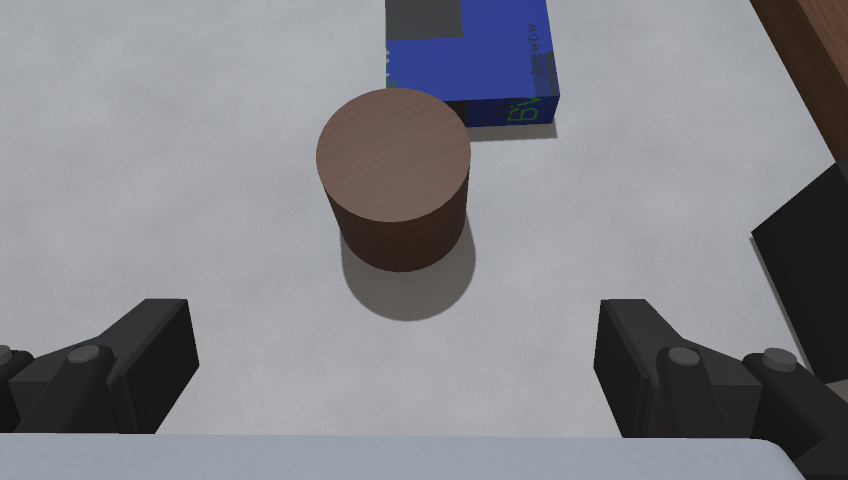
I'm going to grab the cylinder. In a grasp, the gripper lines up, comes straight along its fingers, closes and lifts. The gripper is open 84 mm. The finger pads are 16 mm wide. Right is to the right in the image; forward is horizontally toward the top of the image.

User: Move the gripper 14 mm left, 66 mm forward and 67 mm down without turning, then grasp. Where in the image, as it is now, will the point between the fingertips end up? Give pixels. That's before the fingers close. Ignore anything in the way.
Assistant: (373, 196)

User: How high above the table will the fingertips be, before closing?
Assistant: 21 mm

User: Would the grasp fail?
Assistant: No
